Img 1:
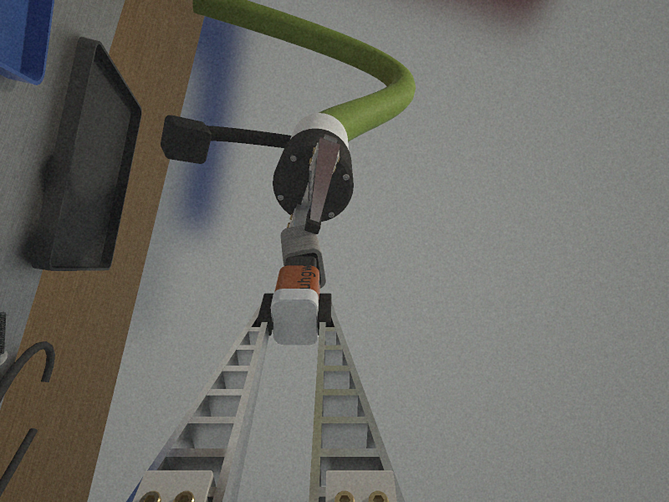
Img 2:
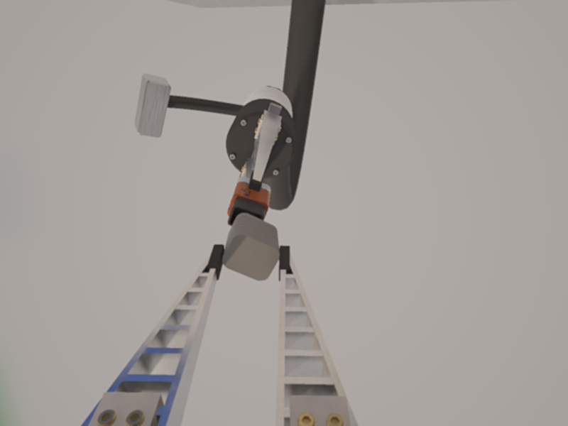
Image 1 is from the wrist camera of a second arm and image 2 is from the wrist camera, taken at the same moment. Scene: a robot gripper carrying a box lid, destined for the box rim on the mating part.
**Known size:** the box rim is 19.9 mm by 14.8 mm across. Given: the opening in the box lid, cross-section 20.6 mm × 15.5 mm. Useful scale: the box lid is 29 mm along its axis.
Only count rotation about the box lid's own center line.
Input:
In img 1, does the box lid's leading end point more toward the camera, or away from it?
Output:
toward
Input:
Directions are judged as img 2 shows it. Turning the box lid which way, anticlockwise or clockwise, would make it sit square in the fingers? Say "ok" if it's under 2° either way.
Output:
anticlockwise
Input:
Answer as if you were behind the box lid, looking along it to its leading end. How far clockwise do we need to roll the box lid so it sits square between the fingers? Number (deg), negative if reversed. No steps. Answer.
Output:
-27
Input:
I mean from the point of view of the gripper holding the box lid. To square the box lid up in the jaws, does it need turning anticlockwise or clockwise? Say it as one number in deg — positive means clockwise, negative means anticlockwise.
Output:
-27
